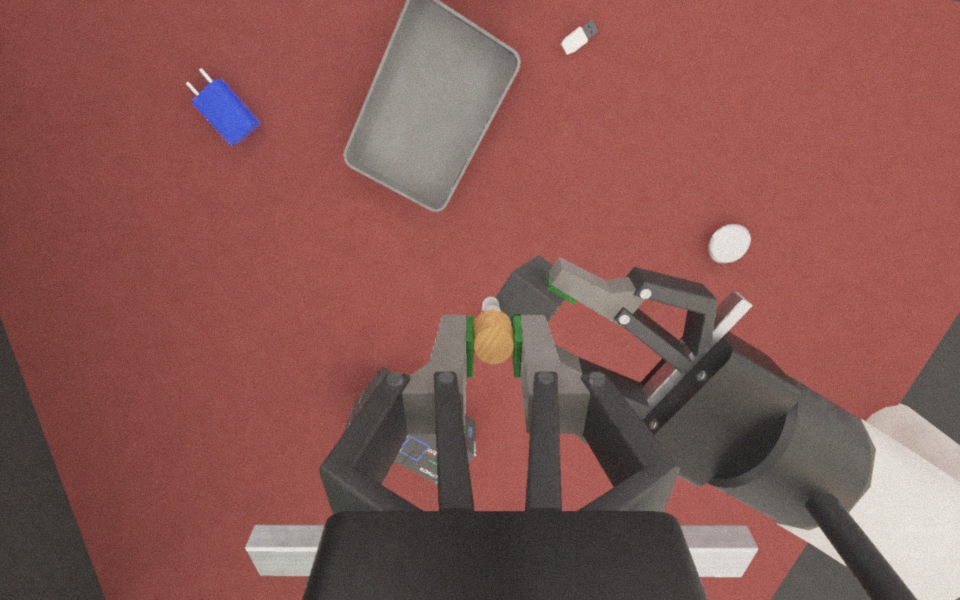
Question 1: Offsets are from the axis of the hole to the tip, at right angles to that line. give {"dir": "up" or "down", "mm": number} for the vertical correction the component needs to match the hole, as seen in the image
{"dir": "down", "mm": 7.9}

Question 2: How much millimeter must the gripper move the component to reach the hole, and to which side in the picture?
12.7 mm to the right

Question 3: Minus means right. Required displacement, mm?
-12.7 mm

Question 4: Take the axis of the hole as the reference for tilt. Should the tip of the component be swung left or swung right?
It should be swung right.

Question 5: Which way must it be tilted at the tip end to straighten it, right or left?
right

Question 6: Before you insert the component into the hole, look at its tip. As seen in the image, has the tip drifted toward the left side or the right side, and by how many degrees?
The left side, 20 degrees
